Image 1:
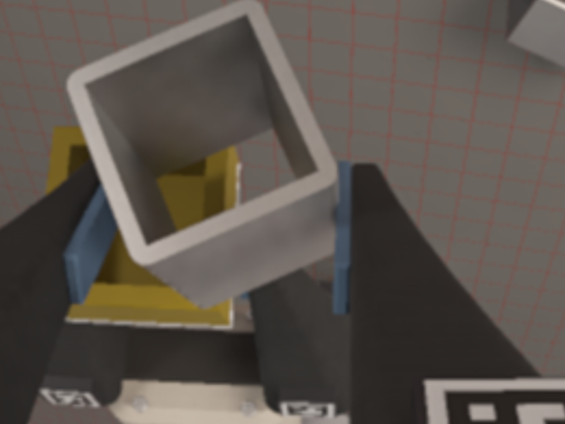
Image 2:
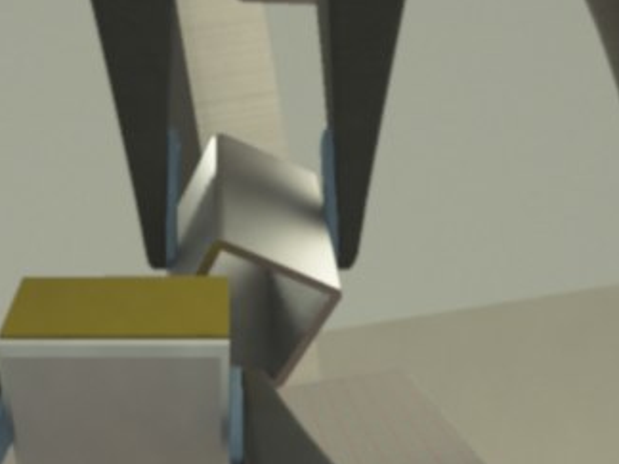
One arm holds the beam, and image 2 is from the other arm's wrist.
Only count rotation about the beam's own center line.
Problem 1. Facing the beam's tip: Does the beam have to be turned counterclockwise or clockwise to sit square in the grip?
counterclockwise
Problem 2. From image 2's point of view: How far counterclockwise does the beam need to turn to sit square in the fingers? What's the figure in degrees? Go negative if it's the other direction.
25.4
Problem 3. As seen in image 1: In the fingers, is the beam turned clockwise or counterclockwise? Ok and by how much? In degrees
counterclockwise, 25.4°
